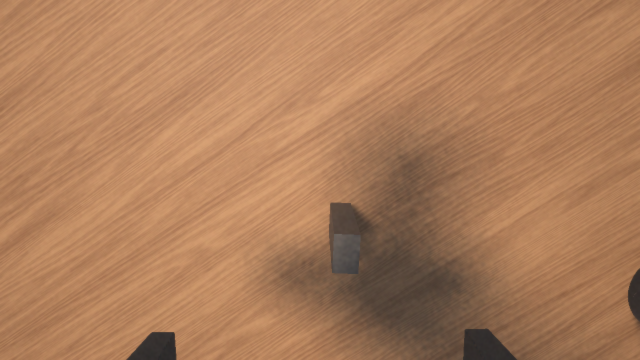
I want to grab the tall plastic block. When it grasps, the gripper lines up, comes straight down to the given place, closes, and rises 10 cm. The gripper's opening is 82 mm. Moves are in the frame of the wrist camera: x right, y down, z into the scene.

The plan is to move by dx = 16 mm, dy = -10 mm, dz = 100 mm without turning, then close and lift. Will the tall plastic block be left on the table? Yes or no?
Yes
